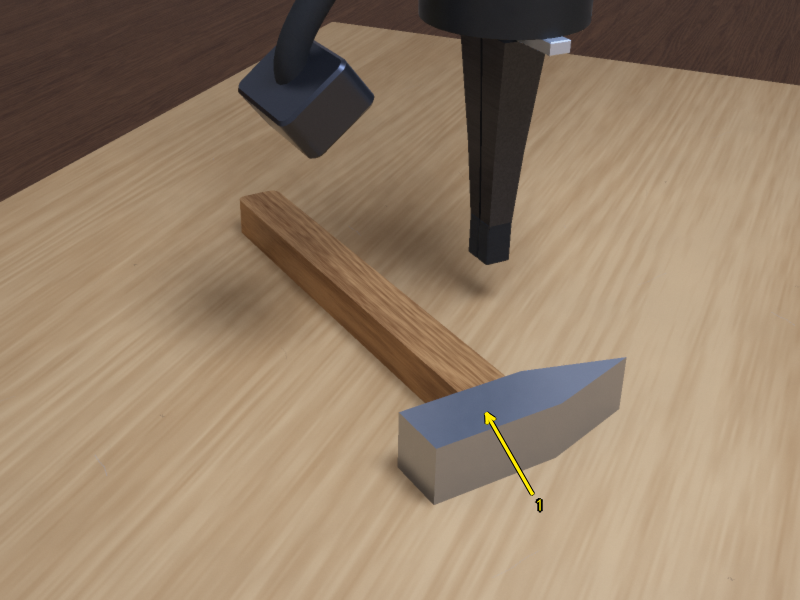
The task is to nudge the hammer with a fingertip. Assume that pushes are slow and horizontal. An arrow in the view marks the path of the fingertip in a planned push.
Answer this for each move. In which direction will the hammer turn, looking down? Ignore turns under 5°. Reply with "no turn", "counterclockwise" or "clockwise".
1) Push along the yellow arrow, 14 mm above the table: no turn
